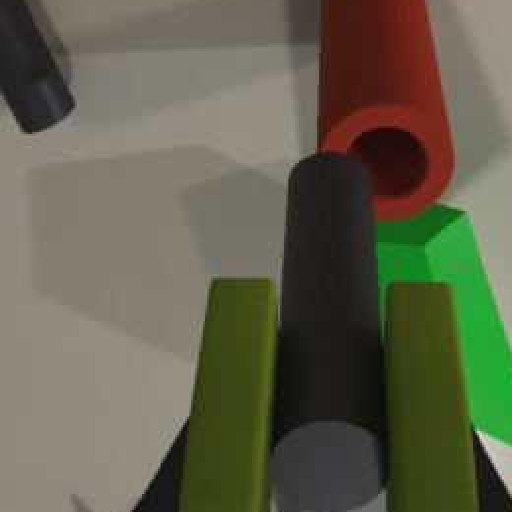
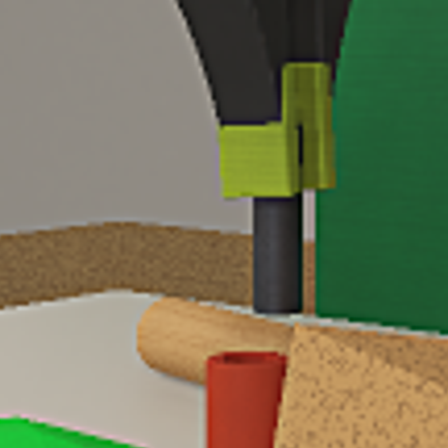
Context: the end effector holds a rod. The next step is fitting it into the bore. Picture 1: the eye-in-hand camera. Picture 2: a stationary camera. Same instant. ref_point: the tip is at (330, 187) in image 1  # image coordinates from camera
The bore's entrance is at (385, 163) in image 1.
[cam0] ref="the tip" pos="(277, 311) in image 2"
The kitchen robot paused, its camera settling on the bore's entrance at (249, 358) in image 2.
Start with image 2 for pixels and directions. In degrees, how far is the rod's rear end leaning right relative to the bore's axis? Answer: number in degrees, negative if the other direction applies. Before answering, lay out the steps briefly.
Tip at (277, 311)
20 mm back along its center line: (277, 229)
If it were straight, that would be at (277, 229)
The difference has a component of 0.0 px right
At about 4.12 px/mm, that's 0.0 / 4.12 = 0.0 mm
Its rear end leans asin(0.0 / 20) = 0° that way
Final answer: 0

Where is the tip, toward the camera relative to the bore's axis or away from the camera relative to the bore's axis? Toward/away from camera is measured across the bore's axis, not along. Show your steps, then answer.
Image 2: tip at (277, 311), bore at (249, 358)
Image 1: tip at (330, 187), bore at (385, 163)
Let g be the gap along the axis, d the offset away from image 2's camera, and s the offset to the right in image 2
s ≈ 6.6 mm
In image 2 it looks 11.3 mm out along the axis: 0.98 g + 0.19 d = 11.3
In image 1 it looks -8.0 mm across the axis (right is positive): -0.93 d - 0.37 s = -8.0
Solving: g = 10.4 mm, d = 6.0 mm
Final answer: away

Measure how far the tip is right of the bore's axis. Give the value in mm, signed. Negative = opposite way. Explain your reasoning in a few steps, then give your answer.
Tip at (277, 311), bore at (249, 358)
Gap along the axis ≈ 10.4 mm
Pushed straight in, it lands at (277, 353)
Its miss has a component of 27.3 px right
Scale that way ≈ 4.12 px/mm
Offset = 27.3 / 4.12 = 6.6 mm
Final answer: 6.6
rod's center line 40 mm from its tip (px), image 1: (330, 423)
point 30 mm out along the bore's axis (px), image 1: (396, 307)
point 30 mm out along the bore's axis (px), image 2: (249, 233)
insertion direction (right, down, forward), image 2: [-0.01, 1.00, 0.08]
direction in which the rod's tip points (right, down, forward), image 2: [-0.01, 1.00, 0.08]
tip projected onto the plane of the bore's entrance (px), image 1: (330, 145)

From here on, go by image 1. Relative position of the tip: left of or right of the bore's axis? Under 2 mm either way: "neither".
left
